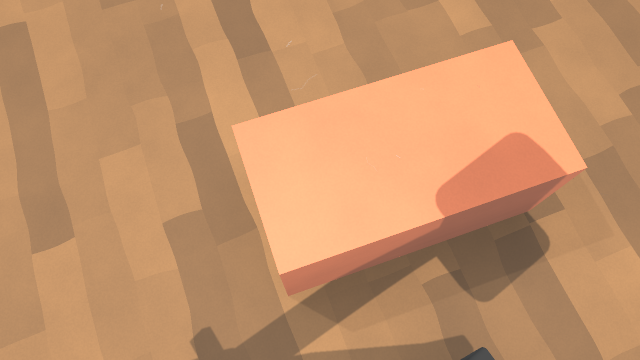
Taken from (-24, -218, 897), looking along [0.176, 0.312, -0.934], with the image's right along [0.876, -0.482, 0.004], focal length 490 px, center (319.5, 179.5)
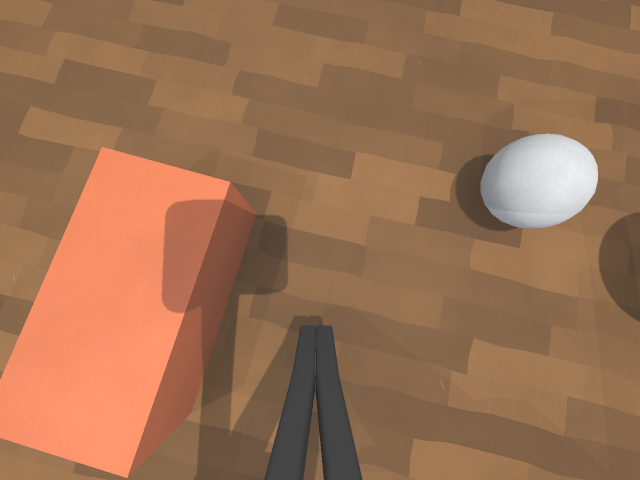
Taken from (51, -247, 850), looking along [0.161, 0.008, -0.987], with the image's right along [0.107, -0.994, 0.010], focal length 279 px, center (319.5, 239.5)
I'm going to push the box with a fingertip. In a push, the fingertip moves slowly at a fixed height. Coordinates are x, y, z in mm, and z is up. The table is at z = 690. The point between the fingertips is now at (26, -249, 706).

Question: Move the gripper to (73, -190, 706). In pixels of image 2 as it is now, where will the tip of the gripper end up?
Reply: (214, 231)

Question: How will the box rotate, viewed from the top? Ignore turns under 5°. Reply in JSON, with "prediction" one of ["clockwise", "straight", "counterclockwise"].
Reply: {"prediction": "counterclockwise"}
